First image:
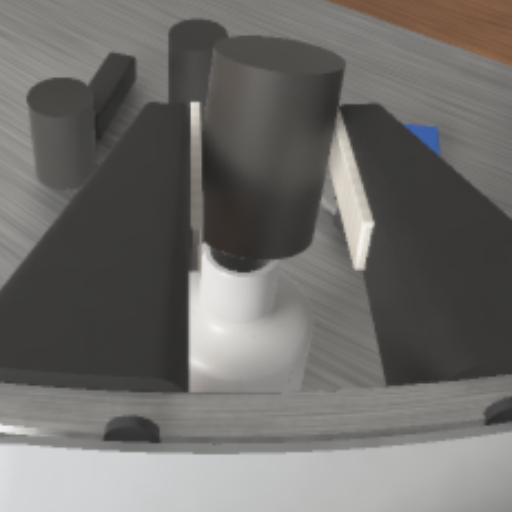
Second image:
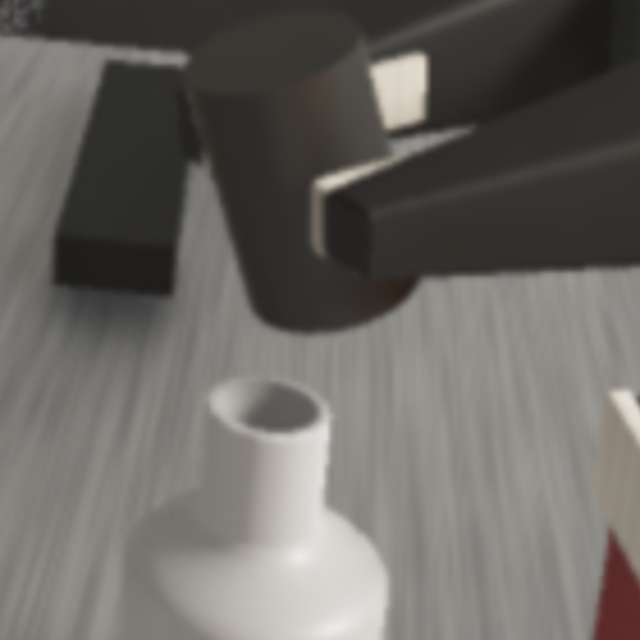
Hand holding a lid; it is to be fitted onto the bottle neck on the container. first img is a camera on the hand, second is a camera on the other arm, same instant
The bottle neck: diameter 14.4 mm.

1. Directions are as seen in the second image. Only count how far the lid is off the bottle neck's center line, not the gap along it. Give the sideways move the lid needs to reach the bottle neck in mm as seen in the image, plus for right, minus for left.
-6.3 mm
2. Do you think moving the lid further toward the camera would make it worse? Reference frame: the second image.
No
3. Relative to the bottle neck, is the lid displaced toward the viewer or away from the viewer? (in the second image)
Away from the viewer
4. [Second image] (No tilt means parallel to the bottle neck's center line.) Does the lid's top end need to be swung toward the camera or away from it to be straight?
The top end needs to be swung away from the camera.
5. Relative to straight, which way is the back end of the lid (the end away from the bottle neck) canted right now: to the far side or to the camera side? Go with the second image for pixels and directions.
Camera side
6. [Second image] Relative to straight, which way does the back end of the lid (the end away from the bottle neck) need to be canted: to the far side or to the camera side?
Far side
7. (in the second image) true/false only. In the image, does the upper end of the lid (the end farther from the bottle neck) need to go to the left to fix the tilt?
false
